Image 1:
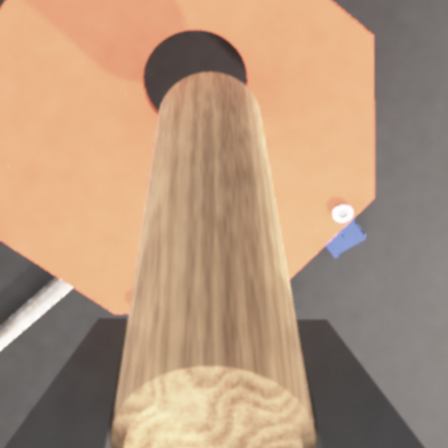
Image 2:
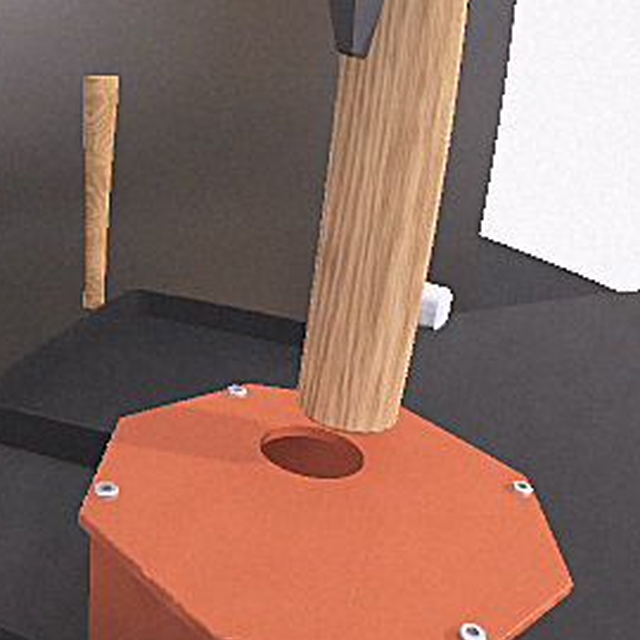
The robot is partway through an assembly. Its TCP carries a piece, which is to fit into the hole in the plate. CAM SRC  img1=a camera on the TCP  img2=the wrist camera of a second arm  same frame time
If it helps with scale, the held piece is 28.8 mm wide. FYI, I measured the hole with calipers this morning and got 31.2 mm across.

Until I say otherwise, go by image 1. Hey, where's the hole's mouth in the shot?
(194, 81)
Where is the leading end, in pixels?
(209, 118)
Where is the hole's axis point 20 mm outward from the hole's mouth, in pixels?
(193, 105)
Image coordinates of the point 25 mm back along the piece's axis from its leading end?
(209, 154)
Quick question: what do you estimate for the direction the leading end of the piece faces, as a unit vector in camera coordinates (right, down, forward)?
[0.07, -0.47, 0.88]
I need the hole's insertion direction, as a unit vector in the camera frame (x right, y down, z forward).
[0.07, -0.47, 0.88]
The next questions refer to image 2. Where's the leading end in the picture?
(345, 413)
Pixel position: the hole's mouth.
(312, 450)
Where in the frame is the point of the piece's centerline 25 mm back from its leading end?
(360, 330)
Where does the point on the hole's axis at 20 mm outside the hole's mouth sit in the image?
(323, 388)
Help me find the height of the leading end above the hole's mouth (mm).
14.3
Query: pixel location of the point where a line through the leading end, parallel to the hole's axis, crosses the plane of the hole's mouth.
(336, 457)
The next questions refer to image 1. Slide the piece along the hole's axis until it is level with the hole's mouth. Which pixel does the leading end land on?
(208, 100)
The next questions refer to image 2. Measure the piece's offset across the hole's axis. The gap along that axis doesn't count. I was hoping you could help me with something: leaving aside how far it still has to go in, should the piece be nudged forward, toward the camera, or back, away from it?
back
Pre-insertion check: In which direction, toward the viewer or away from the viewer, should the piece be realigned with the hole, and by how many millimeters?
Away from the viewer, 1.2 mm
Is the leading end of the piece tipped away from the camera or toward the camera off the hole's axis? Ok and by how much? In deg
0°
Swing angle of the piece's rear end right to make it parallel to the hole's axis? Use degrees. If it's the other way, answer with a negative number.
0
